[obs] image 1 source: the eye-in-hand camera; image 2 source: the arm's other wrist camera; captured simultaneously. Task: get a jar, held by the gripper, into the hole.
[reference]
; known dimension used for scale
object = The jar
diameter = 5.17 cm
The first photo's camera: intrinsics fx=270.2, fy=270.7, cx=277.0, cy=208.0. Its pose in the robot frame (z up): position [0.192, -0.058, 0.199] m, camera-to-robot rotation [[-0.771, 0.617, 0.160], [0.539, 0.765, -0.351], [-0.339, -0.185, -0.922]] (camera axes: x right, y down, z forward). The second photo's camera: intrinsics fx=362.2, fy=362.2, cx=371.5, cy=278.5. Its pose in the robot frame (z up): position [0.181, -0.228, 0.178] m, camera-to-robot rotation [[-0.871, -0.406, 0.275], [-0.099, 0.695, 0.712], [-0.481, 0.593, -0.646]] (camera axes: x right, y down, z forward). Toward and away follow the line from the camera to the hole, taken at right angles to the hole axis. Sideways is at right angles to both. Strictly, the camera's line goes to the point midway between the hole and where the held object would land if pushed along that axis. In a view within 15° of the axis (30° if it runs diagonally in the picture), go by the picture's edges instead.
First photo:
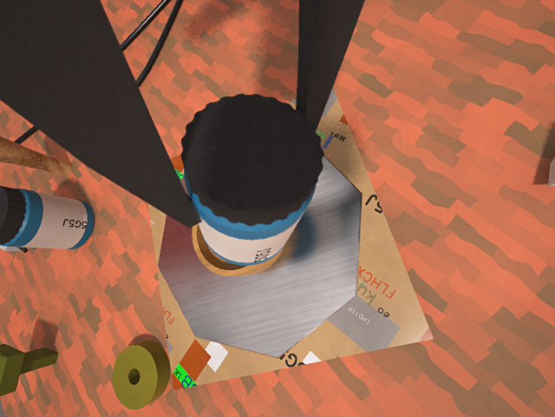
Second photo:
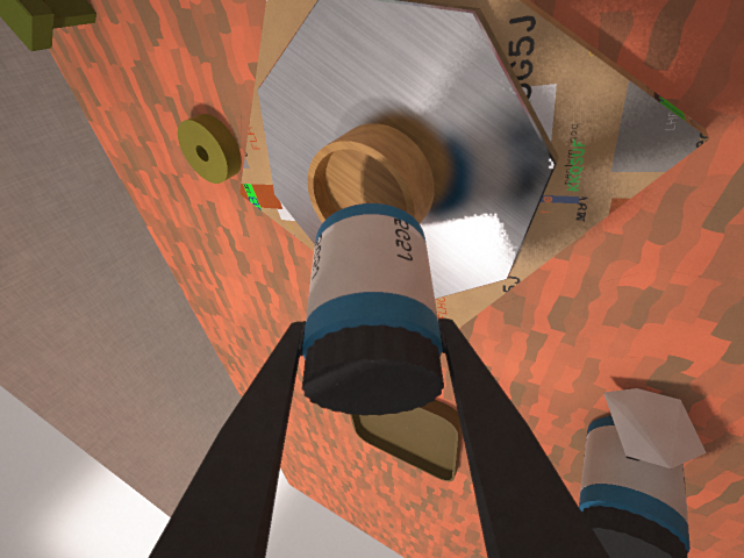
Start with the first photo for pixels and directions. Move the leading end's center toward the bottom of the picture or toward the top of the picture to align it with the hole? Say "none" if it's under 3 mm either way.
down
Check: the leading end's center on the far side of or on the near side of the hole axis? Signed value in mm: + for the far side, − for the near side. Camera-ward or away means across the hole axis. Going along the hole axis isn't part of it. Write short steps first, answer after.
The first photo: leading end at (246, 222), hole at (230, 228)
The second photo: leading end at (370, 243), hole at (357, 203)
Let g be the gap along the axis, d the offset away from the first photo's camera, and s the offset downward in the first photo
s ≈ -6.3 mm
In the first photo it looks -8.0 mm out along the axis: 0.51 g + 0.86 d + 0.03 s = -8.0
In the second photo it looks 8.1 mm out along the axis: 0.68 g - 0.2 d + 0.71 s = 8.1
Solving: g = 13.5 mm, d = -17.1 mm
Answer: -17.1
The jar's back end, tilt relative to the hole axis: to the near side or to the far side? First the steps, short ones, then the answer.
Leading end at (246, 222)
50 mm back along its center line: (251, 179)
If it were straight, that would be at (193, 205)
The difference has a component of 39.1 px to the near side
At about 2.03 px/mm, that's 39.1 / 2.03 = 19.3 mm
Its back end leans asin(19.3 / 50) = 23° that way, so its leading end points to the far side
Answer: near side
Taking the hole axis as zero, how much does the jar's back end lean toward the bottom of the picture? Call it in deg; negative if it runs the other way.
-20
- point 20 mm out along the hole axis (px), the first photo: (213, 224)
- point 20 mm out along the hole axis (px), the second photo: (335, 223)
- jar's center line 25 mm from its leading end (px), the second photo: (371, 284)
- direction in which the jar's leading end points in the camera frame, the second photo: [-0.02, -0.77, 0.63]
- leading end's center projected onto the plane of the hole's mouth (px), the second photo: (383, 229)
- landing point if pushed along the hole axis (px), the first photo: (256, 225)
